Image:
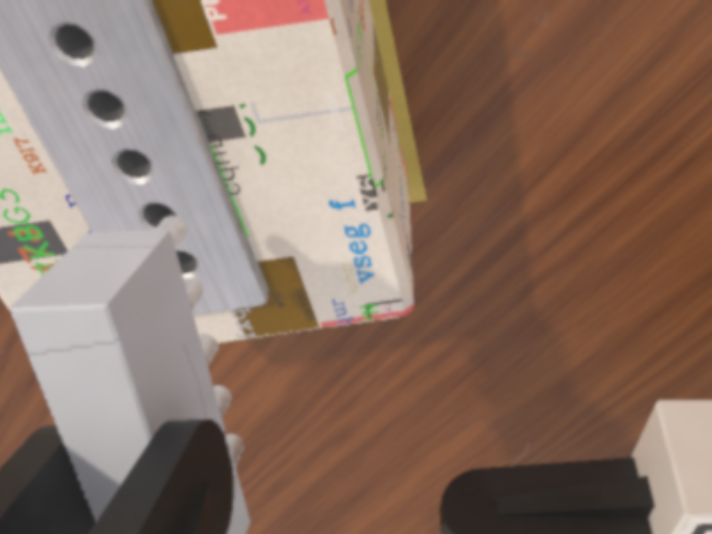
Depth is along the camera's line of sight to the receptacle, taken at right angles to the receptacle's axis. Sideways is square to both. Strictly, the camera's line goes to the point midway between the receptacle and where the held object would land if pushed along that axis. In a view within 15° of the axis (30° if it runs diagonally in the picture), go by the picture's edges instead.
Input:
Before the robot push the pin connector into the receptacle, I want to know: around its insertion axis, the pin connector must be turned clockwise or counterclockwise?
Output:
Counterclockwise
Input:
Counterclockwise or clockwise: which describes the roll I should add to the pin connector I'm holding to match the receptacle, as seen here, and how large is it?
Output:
Counterclockwise, 4°.
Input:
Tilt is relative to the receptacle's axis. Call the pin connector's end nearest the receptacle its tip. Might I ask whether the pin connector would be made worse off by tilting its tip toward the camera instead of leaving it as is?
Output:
No
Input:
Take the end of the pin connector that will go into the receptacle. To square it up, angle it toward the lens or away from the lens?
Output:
Toward the lens
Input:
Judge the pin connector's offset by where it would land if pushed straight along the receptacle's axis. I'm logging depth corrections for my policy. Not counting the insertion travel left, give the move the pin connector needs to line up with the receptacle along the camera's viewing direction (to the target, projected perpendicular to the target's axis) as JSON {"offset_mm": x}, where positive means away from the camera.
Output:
{"offset_mm": -13.3}
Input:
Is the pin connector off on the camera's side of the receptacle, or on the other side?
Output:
the other side
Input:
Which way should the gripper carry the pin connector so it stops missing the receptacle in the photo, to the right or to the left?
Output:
It should carry it to the left.
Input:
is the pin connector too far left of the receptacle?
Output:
no
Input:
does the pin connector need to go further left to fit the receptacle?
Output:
yes
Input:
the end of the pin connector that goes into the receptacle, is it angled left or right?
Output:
right
